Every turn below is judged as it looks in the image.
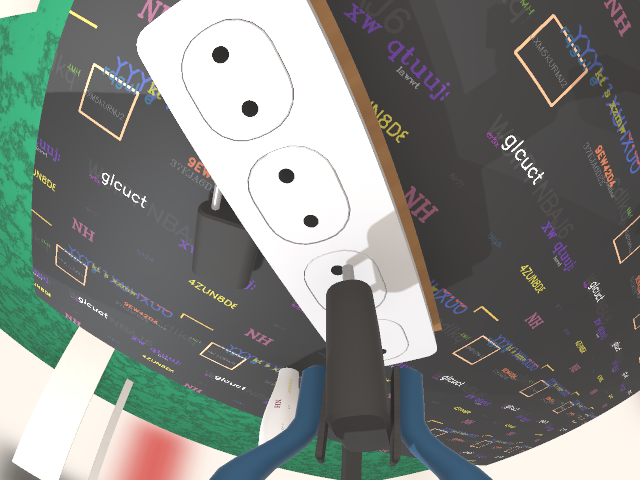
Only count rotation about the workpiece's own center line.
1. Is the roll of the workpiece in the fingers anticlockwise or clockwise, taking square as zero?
Anticlockwise

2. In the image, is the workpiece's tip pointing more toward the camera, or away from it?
Away

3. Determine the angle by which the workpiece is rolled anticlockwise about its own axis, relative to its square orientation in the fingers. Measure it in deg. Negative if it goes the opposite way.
9.9
